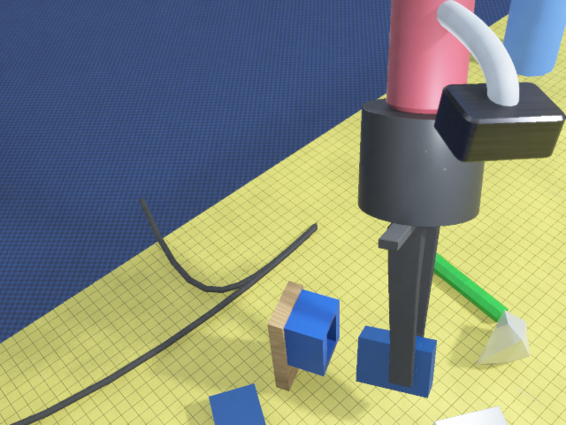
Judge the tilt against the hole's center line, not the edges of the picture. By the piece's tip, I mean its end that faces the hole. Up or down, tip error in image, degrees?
Down 5°
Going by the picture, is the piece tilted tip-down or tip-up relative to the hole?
tip-down
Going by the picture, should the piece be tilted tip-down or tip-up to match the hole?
tip-up
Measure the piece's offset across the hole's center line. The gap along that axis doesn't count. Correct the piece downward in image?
No
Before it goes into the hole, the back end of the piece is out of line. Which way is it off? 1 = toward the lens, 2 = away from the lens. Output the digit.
1
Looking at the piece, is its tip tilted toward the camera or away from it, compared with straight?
away
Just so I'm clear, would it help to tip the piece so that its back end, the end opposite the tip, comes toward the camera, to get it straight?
No
